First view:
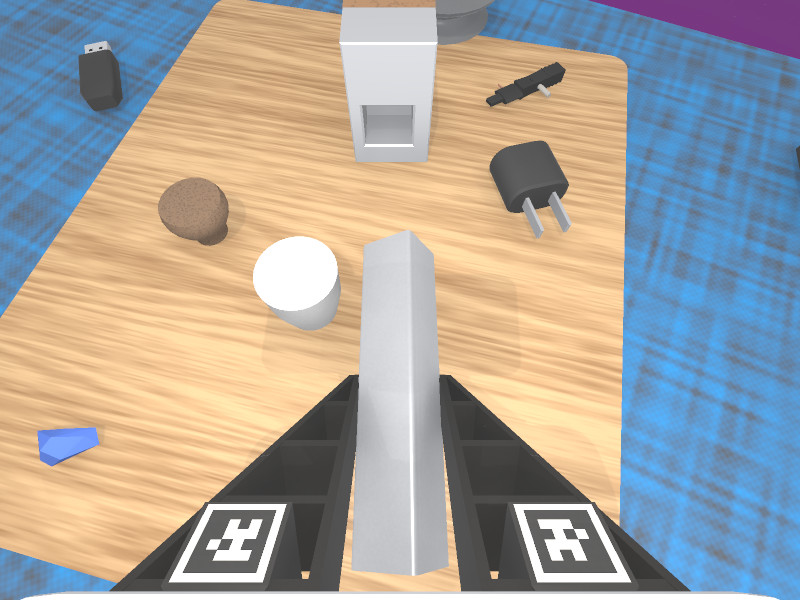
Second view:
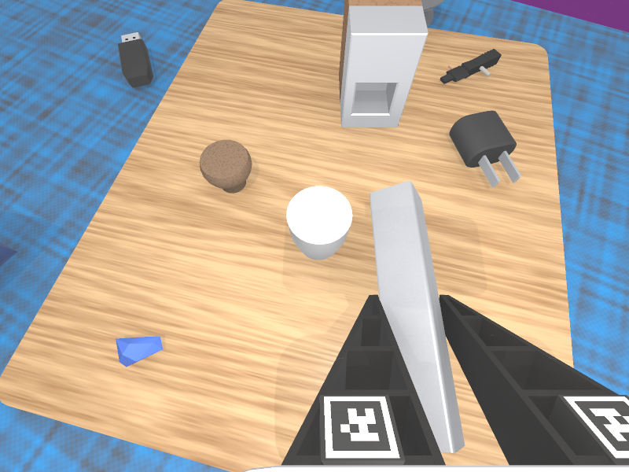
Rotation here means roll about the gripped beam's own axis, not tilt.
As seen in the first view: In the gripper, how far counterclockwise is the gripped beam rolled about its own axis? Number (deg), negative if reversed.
+31
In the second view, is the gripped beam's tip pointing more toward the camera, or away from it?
Away
